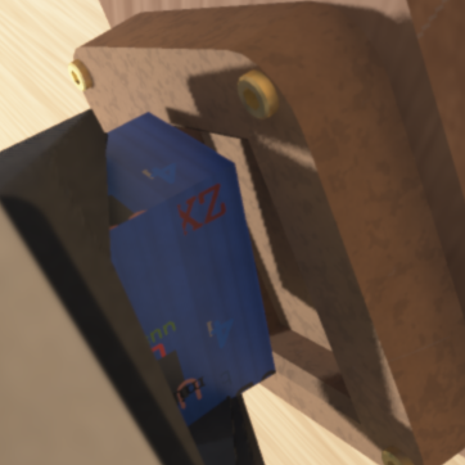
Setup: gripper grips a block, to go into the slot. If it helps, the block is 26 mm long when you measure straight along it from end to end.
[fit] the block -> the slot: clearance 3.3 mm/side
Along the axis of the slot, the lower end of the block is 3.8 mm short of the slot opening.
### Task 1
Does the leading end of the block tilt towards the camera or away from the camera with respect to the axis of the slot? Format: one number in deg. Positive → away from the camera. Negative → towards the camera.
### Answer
1.8
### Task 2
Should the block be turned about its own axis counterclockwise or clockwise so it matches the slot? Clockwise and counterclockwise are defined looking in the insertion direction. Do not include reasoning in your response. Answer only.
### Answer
counterclockwise
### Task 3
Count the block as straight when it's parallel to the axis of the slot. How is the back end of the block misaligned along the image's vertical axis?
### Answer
Tilted up
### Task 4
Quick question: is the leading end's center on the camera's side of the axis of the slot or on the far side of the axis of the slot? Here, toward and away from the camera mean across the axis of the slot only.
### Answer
camera's side
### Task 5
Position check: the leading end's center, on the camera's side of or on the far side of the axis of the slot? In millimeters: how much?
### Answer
3 mm to the camera's side
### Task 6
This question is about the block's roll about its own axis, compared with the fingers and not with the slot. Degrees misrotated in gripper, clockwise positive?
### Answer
+12.8°
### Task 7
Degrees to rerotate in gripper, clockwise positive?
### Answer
-12.8°
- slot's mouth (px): (246,264)
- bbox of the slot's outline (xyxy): [149, 128, 349, 410]
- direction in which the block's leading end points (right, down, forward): [0.86, -0.46, 0.20]
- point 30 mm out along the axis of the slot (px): (94,363)
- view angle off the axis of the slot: 69.8 degrees
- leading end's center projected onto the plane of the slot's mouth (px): (232,232)
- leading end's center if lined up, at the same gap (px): (227,276)
